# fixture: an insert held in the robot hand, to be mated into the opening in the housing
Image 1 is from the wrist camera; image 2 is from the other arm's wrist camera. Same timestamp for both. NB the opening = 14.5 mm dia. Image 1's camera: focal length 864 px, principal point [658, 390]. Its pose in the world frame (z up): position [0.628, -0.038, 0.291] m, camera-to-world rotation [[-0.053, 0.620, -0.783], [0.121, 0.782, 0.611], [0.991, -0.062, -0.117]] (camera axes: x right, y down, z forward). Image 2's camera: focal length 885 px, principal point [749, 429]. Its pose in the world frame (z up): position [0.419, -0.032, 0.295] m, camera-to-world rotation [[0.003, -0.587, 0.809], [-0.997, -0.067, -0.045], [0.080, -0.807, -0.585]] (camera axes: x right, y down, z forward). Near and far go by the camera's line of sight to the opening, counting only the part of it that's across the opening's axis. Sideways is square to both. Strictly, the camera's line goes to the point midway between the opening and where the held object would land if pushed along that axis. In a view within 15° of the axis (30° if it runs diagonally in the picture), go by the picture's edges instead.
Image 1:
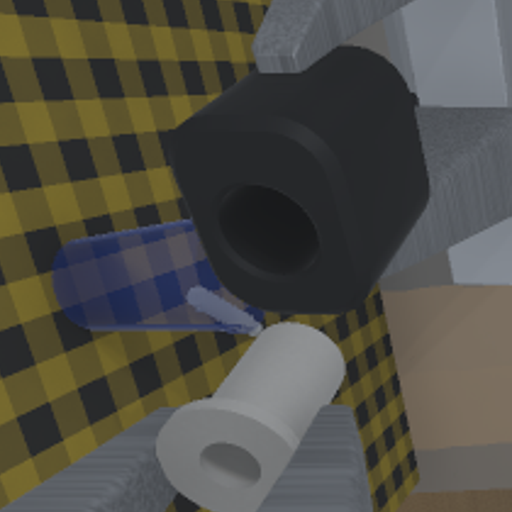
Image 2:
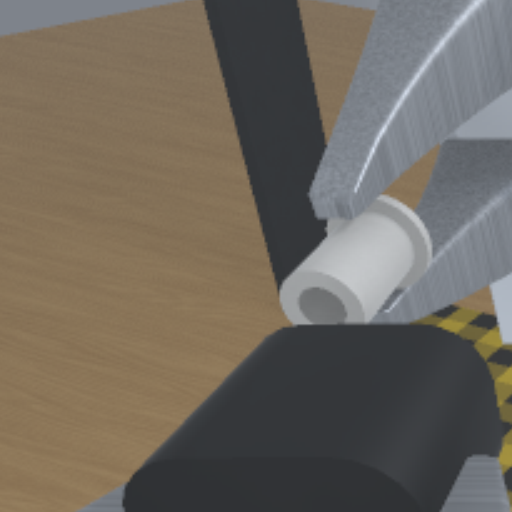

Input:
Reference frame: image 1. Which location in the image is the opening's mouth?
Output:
[266, 234]
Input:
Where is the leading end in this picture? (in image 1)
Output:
[299, 361]
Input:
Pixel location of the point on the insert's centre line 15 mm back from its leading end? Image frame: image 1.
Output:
[256, 426]
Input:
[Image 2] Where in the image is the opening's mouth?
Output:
[379, 404]
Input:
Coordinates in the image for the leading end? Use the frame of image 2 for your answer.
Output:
[322, 308]
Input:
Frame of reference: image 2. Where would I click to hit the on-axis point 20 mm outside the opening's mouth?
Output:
[423, 337]
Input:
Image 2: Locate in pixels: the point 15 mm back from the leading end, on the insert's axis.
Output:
[363, 261]
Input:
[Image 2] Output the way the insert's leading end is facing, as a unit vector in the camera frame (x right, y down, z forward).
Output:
[-0.06, 0.62, -0.78]
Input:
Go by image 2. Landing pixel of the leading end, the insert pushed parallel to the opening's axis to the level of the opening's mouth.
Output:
[279, 356]
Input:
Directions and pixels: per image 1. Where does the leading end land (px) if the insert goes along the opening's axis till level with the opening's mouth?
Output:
[339, 304]
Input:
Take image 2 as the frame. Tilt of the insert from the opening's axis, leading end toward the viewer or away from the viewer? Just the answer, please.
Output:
away
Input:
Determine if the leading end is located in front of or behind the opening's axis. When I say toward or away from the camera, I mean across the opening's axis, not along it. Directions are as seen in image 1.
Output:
behind
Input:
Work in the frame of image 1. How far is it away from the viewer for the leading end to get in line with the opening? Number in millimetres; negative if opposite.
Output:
-2.6
